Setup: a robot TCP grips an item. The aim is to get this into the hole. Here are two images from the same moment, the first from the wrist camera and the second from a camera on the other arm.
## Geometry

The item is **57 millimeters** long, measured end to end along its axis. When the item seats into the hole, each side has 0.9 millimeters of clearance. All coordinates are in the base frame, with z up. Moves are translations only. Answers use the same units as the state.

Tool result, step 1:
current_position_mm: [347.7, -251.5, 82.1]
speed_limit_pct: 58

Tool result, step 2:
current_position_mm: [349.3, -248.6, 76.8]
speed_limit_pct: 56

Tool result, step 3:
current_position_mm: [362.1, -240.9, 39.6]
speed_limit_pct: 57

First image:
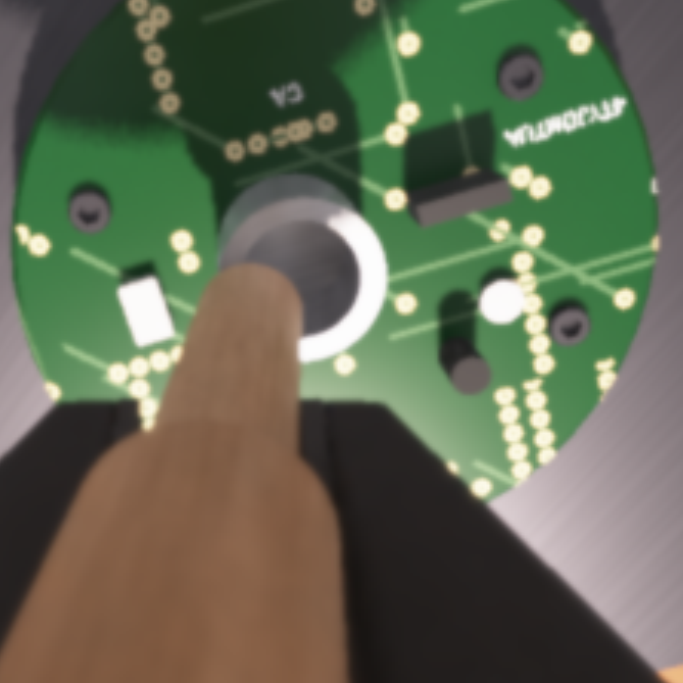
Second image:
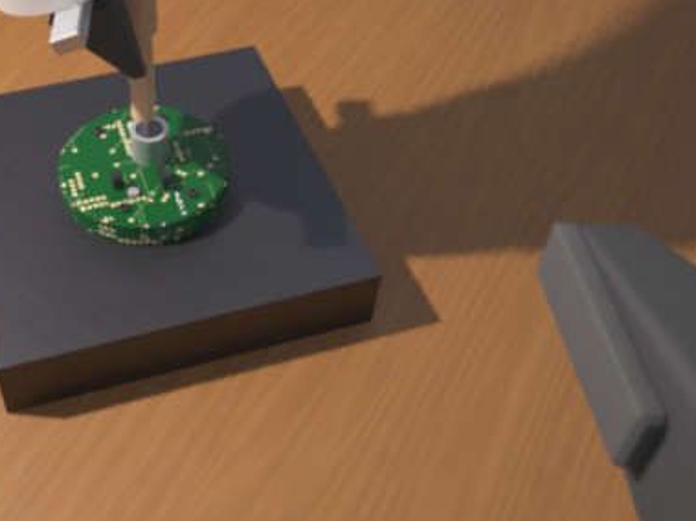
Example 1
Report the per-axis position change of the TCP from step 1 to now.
[14.4, 10.6, -42.5]

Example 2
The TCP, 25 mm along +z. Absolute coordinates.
[362.1, -240.9, 64.6]

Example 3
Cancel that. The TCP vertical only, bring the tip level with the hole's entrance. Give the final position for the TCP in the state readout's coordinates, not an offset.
[362.1, -240.9, 37.0]
